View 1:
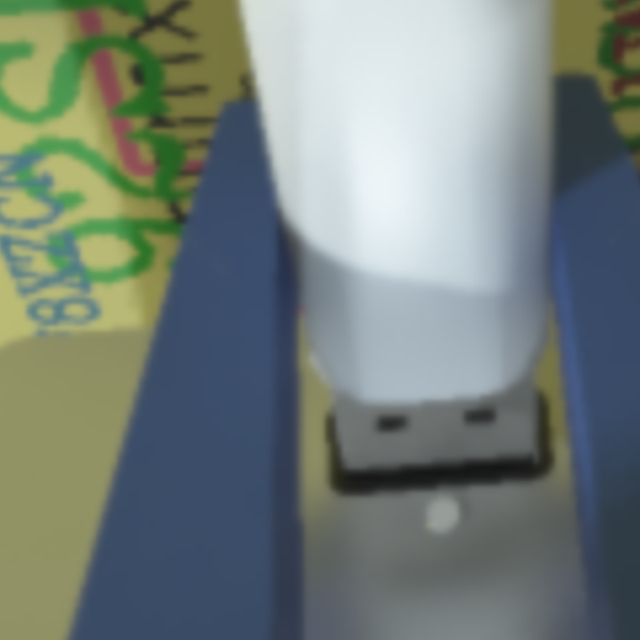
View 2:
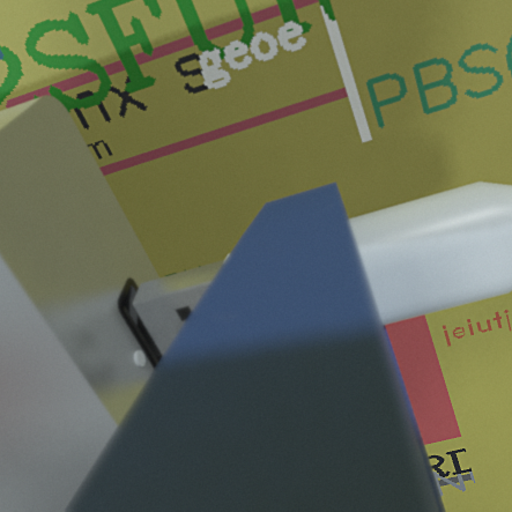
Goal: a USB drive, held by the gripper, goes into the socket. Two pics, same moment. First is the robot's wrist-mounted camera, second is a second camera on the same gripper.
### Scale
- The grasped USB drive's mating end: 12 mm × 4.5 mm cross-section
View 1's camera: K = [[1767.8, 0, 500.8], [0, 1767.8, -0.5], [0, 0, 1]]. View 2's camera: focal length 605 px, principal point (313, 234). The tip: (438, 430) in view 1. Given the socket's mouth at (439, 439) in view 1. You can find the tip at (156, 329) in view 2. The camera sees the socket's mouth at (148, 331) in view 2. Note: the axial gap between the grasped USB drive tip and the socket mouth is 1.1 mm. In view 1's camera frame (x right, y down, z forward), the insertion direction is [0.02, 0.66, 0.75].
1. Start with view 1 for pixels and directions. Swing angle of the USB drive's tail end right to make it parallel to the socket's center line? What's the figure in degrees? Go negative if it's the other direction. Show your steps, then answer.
Tip at (438, 430)
30 mm back along its center line: (412, 148)
If it were straight, that would be at (412, 147)
The difference has a component of 0.3 px left
At about 19.88 px/mm, that's 0.3 / 19.88 = 0.0 mm
Its tail end leans asin(0.0 / 30) = 0° that way
Answer: 0
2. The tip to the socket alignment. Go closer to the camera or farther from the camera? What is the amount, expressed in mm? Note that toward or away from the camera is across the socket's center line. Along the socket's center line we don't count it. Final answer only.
0.0 mm
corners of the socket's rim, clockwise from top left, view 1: (341, 413), (531, 397), (538, 465), (343, 482)
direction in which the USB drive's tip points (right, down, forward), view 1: [0.02, 0.66, 0.75]
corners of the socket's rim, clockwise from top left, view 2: (131, 283), (172, 354), (164, 378), (121, 306)
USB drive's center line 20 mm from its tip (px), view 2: (303, 289)
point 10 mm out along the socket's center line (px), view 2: (220, 312)
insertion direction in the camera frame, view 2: [-0.95, 0.27, 0.15]
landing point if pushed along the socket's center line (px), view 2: (148, 331)
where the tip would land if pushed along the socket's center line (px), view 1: (439, 439)
